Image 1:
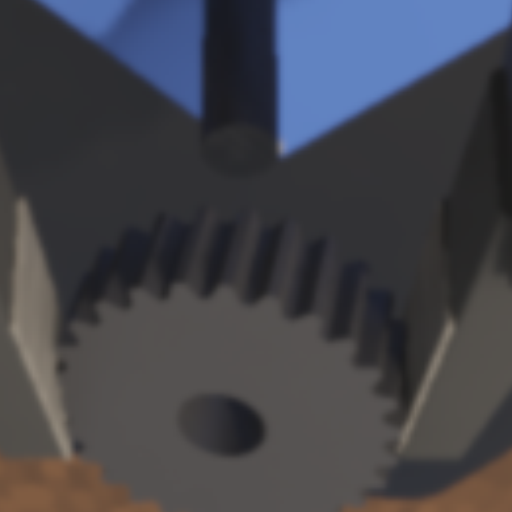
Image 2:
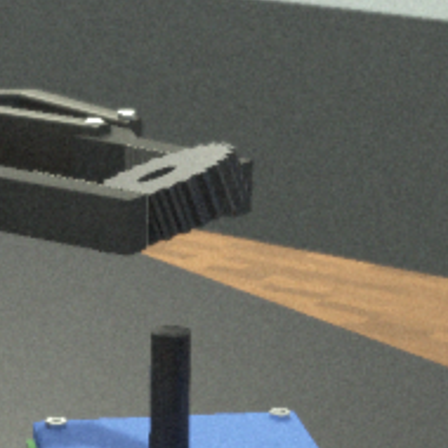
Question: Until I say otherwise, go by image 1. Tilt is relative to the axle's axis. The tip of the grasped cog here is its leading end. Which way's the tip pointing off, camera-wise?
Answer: Away from the camera.
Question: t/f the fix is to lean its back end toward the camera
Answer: false
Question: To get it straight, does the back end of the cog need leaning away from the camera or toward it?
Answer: Away from the camera
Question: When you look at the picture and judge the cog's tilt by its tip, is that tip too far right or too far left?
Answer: The tip is too far right.
